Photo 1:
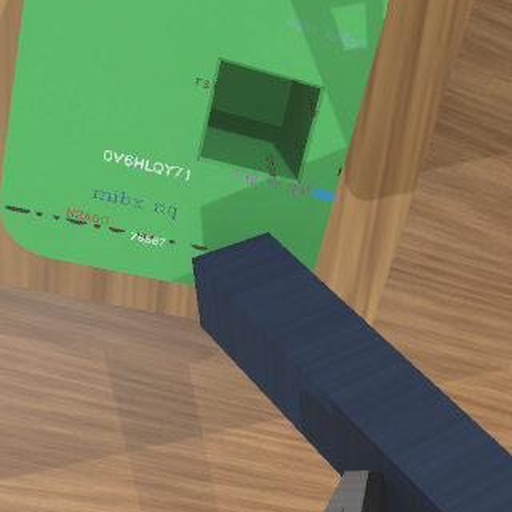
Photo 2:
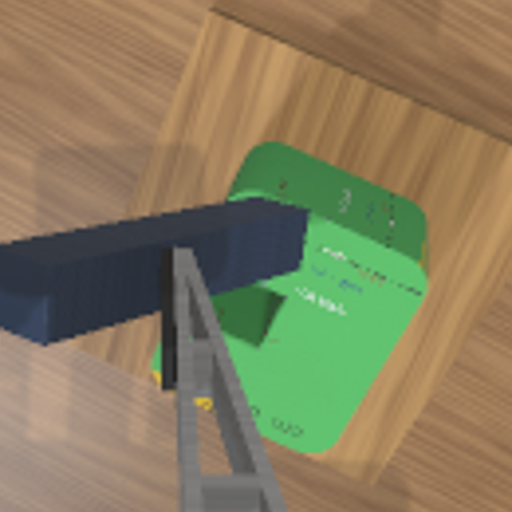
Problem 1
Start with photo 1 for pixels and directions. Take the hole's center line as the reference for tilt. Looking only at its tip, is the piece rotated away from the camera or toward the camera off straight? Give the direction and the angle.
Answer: Toward the camera, 13°

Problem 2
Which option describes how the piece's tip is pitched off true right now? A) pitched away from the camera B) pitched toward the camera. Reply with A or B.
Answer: B

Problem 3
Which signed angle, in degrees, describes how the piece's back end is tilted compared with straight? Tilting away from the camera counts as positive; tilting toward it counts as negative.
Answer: +13°

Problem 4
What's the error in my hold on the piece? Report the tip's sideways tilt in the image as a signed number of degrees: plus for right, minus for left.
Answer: -25°

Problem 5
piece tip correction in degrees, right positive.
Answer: 25

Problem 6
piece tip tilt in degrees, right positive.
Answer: -25

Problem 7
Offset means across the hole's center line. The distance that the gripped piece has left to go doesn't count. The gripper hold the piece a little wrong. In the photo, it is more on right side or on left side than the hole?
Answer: Left side

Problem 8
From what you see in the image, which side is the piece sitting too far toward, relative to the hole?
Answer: The left

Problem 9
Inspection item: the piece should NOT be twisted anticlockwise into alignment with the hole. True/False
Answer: True

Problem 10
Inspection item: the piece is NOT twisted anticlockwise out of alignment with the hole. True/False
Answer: False

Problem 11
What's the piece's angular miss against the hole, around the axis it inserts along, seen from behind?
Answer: 20 degrees counterclockwise

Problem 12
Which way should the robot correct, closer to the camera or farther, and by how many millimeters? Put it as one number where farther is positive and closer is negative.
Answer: -21.6 mm
